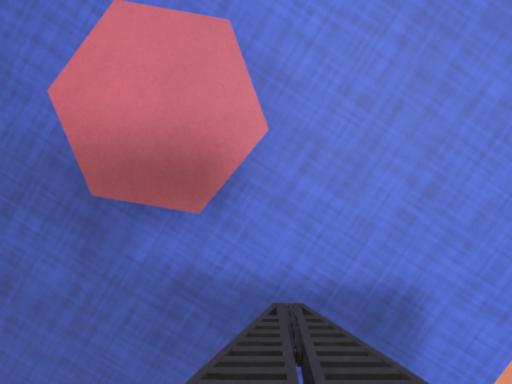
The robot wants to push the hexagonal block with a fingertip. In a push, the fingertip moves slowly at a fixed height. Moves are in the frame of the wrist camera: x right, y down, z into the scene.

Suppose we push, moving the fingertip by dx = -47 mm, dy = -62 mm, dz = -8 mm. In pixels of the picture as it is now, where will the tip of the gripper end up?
(142, 123)

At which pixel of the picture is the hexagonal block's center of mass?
(166, 112)

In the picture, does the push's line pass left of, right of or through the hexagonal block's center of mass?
Left of it

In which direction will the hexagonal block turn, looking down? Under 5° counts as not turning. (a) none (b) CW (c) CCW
b
